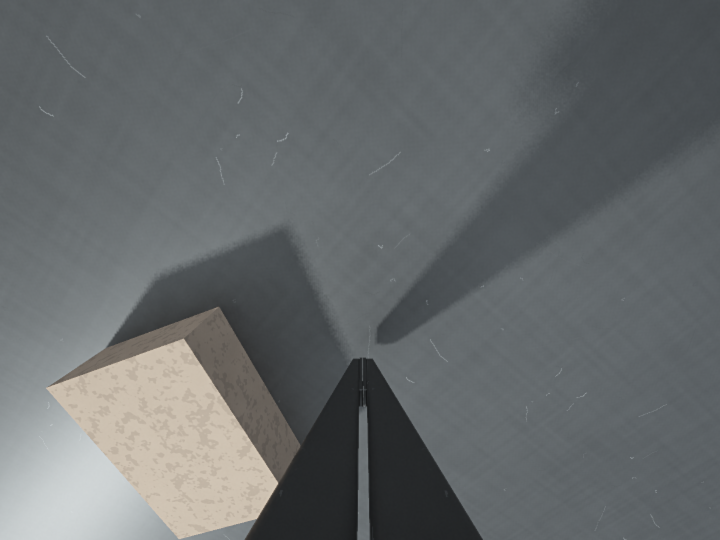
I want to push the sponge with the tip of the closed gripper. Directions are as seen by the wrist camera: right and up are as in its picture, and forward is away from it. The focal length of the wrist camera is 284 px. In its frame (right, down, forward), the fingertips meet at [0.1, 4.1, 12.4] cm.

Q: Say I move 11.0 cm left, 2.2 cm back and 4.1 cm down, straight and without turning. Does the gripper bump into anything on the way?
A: Yes

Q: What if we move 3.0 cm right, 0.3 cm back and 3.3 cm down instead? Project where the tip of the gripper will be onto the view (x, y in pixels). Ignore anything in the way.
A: [434, 444]

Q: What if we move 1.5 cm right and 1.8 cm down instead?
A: [397, 405]

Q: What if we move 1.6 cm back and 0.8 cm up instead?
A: [363, 358]

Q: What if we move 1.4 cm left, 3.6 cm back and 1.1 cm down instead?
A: [317, 439]
